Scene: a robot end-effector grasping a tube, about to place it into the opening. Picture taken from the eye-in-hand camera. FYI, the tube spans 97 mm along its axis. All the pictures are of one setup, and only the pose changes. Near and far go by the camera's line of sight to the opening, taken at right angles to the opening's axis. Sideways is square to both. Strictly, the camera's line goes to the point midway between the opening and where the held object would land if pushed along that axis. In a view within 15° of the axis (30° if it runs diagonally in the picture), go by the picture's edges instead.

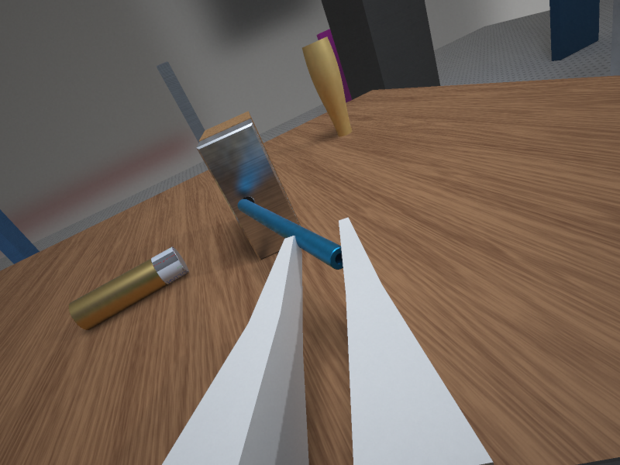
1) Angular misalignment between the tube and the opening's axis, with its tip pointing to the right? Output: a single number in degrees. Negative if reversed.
-16
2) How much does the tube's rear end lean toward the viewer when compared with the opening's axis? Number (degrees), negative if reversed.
9
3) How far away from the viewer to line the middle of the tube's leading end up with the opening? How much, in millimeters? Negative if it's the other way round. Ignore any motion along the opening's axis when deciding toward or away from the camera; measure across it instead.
2.3
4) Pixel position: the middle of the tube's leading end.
[244, 205]
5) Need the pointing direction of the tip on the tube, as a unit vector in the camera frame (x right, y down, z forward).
[-0.47, -0.24, 0.85]
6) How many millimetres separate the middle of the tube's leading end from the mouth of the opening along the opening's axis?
10.1 mm

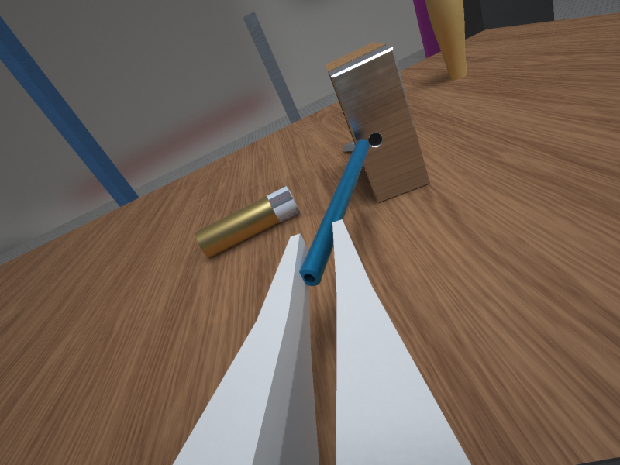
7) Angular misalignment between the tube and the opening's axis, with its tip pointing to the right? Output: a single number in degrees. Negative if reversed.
18
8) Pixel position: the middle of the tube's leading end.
[362, 145]
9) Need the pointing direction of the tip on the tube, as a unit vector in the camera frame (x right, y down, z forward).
[0.27, -0.60, 0.75]
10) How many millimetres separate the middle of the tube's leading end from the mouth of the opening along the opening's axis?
9.8 mm

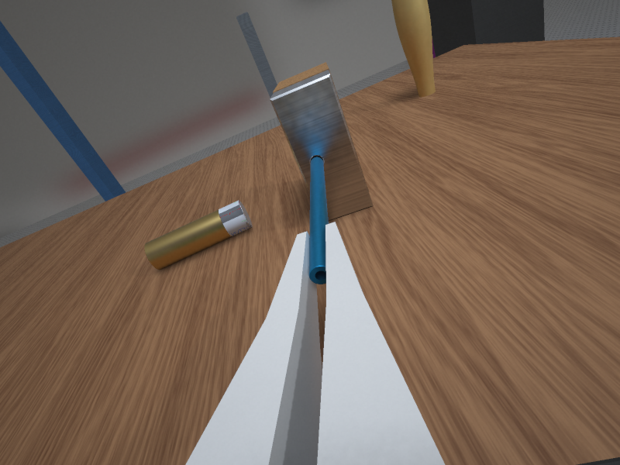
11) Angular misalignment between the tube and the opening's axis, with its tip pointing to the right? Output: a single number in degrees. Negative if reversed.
0
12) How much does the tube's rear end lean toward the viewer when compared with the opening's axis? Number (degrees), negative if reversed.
0
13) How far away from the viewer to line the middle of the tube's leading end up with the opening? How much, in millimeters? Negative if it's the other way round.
0.0
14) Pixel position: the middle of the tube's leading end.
[316, 163]
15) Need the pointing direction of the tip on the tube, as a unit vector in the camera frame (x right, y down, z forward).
[-0.01, -0.52, 0.86]
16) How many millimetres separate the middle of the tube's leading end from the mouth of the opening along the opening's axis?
2.2 mm

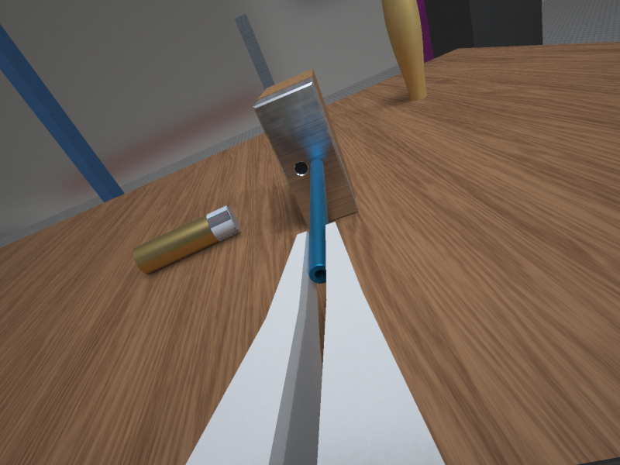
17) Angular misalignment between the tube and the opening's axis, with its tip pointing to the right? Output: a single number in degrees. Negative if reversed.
0
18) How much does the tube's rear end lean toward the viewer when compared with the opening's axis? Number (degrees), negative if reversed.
1
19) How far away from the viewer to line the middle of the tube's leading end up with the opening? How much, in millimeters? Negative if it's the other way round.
2.5
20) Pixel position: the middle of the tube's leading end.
[316, 165]
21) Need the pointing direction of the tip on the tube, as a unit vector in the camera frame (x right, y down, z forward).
[0.00, -0.50, 0.86]
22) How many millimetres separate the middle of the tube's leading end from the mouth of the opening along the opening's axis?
1.7 mm

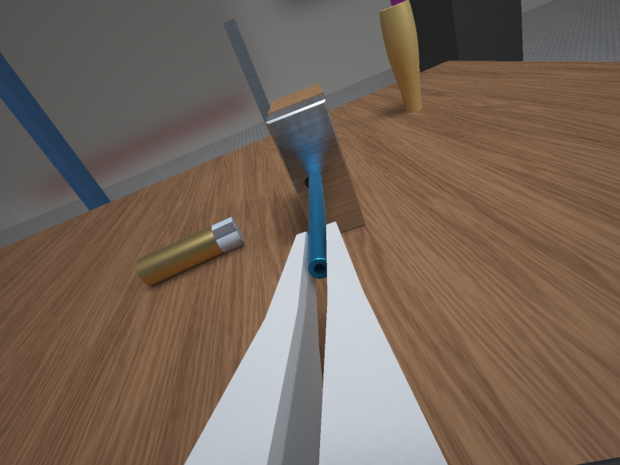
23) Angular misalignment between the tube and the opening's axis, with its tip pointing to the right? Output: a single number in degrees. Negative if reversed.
1
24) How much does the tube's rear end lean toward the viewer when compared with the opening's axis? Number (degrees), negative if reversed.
5
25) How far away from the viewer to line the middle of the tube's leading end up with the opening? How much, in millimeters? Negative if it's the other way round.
2.9
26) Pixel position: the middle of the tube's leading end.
[315, 177]
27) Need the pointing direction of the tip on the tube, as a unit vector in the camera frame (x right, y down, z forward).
[-0.01, -0.42, 0.91]
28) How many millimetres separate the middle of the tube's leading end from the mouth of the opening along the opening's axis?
0.5 mm

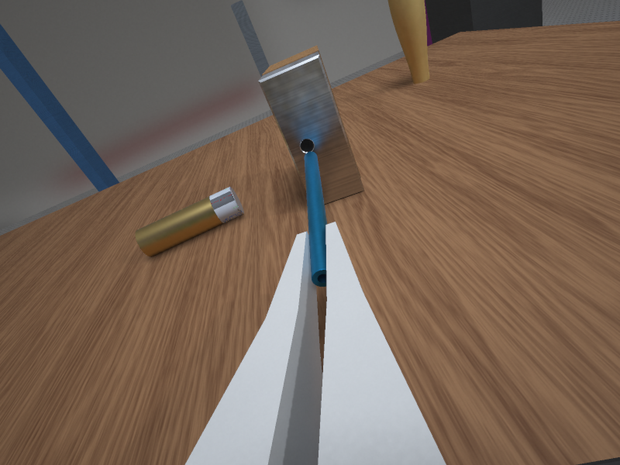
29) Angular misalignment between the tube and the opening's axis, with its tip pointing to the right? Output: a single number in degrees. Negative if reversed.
-2
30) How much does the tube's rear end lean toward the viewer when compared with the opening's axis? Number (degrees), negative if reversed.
-1
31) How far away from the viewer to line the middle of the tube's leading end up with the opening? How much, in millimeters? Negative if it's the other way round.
-4.7
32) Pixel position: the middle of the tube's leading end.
[310, 157]
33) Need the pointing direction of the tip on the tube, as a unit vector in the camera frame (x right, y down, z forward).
[-0.05, -0.55, 0.83]
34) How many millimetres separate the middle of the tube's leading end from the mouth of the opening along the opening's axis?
5.2 mm

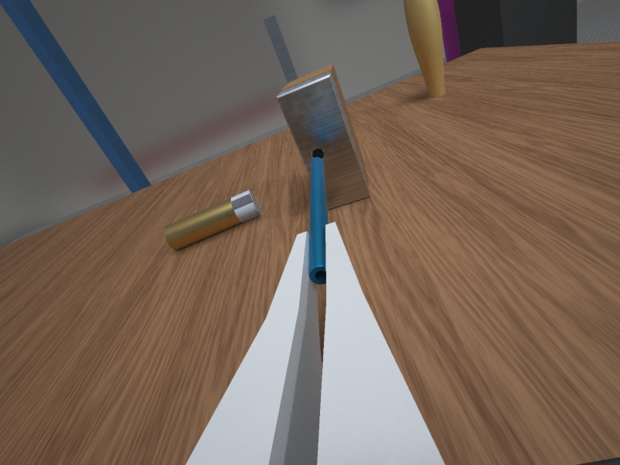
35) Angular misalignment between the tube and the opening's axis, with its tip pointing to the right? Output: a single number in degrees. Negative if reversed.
-4
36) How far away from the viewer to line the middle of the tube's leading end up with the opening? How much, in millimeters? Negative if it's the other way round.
2.1
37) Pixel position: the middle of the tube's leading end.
[316, 163]
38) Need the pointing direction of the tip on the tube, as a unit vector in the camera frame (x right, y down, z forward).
[-0.01, -0.52, 0.86]
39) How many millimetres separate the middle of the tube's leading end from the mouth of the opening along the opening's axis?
21.8 mm

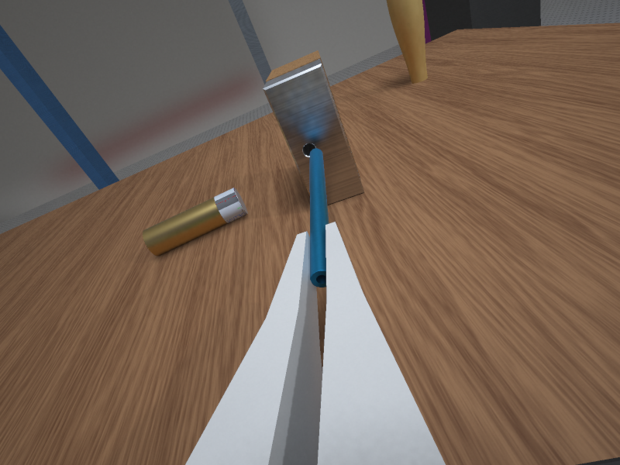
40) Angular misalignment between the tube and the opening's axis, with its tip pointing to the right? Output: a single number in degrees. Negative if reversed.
1
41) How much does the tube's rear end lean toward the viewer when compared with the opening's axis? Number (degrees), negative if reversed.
-1
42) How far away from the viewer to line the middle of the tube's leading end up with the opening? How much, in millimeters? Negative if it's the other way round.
1.2
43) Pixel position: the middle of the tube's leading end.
[316, 154]
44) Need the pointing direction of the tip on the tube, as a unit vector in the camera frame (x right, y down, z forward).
[-0.01, -0.57, 0.82]
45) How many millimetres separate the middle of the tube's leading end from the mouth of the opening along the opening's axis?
11.2 mm
